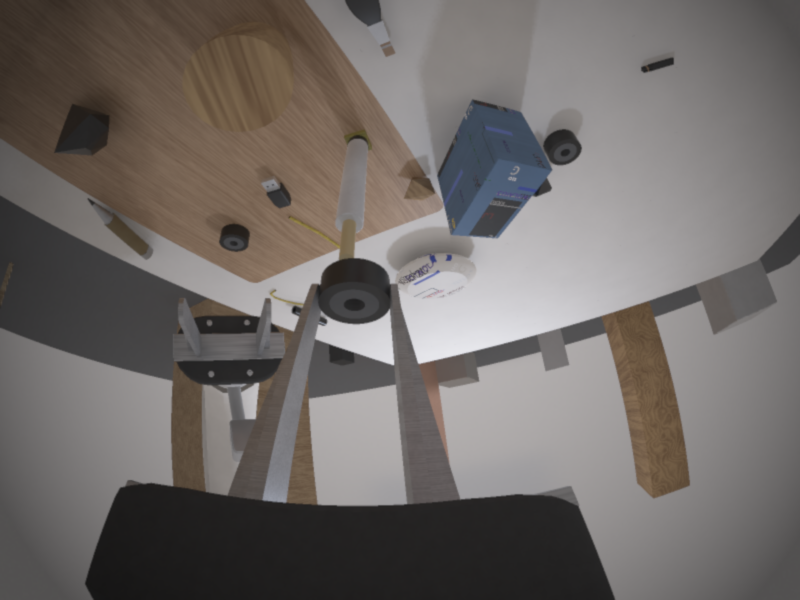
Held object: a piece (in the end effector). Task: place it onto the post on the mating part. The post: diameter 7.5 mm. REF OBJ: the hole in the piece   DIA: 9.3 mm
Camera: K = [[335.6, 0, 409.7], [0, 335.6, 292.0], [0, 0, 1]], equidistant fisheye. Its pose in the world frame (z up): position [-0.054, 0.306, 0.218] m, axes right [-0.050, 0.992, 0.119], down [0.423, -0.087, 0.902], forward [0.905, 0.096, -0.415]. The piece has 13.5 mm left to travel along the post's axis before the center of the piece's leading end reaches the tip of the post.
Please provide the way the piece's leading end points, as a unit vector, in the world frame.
[0.21, 0.06, -0.98]

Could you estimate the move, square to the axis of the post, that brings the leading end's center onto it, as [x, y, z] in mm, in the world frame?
[0.2, -4.9, -0.3]

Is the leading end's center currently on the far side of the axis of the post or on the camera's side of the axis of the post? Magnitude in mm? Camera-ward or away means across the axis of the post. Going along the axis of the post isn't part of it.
Camera's side, 0.9 mm

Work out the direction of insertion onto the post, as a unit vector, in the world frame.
[0.21, 0.06, -0.98]
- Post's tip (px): (346, 259)
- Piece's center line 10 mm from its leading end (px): (354, 298)
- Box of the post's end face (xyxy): [338, 253, 354, 264]
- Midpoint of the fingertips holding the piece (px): (355, 292)
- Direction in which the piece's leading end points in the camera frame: [-0.07, -0.79, 0.60]
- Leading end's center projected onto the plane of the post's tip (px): (356, 258)
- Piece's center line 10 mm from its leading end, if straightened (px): (354, 298)
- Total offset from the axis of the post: 4.9 mm
